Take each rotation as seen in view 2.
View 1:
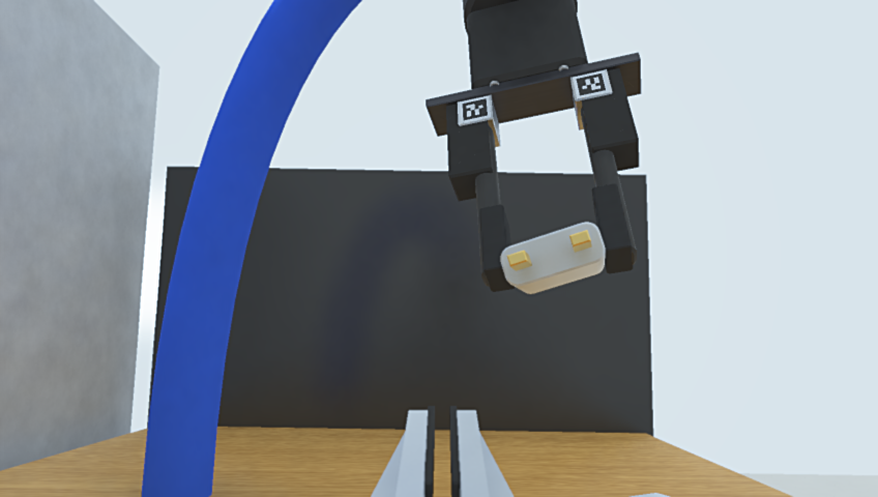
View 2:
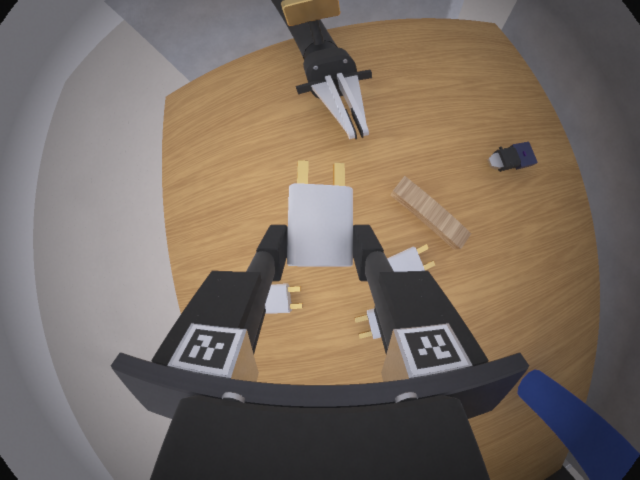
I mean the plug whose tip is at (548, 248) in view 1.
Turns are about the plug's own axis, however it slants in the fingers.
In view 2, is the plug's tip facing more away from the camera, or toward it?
Away
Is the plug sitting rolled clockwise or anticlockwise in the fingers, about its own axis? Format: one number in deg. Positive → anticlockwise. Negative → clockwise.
-8.2
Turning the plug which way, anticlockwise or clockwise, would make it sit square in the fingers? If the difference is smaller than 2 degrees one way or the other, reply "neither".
Anticlockwise
